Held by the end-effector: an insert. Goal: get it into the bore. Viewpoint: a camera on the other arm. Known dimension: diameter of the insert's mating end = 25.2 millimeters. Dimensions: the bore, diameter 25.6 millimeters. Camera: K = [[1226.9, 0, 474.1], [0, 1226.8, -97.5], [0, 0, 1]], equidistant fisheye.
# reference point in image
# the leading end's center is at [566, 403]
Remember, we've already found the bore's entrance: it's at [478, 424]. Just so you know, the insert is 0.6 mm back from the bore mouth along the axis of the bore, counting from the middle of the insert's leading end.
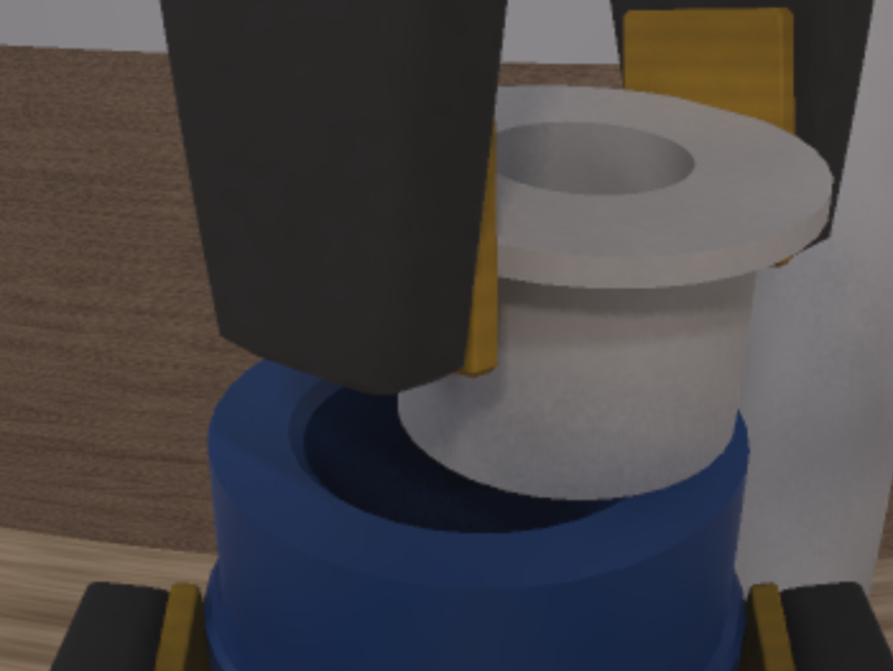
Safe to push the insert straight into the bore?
Not yet. Move the insert 6.4 mm left and 2.5 mm towards the camera. Then slide it straight in.
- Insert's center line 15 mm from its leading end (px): [581, 221]
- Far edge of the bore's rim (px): [486, 346]
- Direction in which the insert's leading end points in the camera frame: [-0.04, 0.99, 0.14]
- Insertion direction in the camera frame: [-0.02, 0.99, 0.11]
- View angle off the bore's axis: 59°
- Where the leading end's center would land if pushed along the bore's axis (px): [566, 410]
